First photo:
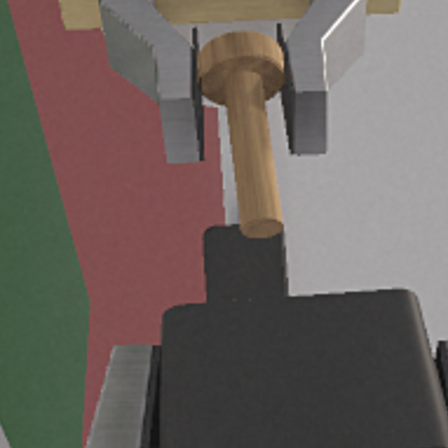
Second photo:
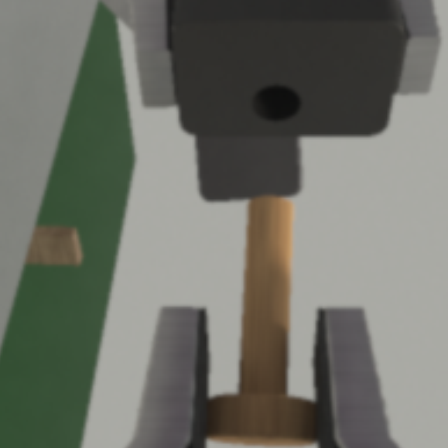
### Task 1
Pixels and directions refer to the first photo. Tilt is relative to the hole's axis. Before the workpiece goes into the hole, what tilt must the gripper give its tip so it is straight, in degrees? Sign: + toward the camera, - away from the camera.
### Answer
+18°
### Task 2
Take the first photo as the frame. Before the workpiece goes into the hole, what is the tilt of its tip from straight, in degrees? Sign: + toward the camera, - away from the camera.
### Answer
-18°
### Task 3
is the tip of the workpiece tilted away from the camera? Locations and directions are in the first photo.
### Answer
yes
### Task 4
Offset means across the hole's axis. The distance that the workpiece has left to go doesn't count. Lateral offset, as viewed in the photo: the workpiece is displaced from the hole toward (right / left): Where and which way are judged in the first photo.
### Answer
Left
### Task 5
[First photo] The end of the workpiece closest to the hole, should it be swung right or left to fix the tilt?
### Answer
It should be swung left.
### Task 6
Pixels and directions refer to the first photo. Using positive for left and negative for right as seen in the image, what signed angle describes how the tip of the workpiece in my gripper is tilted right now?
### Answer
-2°
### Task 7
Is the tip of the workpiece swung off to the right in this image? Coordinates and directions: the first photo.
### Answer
Yes.
